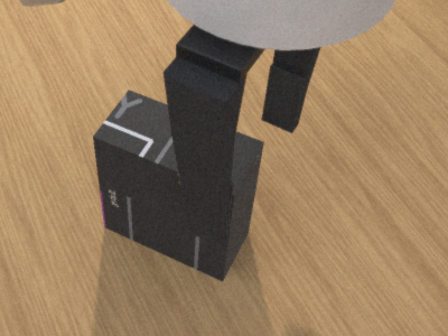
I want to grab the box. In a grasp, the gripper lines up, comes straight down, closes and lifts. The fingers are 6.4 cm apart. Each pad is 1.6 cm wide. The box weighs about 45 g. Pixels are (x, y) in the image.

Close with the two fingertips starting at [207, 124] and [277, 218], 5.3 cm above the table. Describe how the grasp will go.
It slips out as the fingers close.
